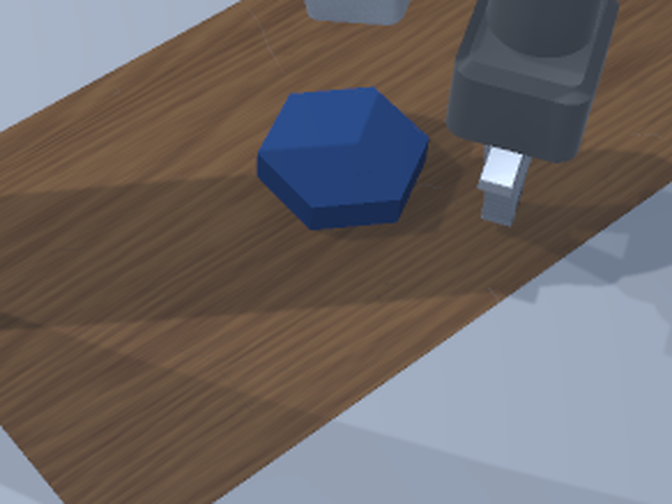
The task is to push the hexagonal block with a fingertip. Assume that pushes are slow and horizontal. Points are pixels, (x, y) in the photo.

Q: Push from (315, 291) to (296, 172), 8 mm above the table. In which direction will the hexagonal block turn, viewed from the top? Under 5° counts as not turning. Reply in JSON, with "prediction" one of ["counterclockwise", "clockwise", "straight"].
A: {"prediction": "clockwise"}
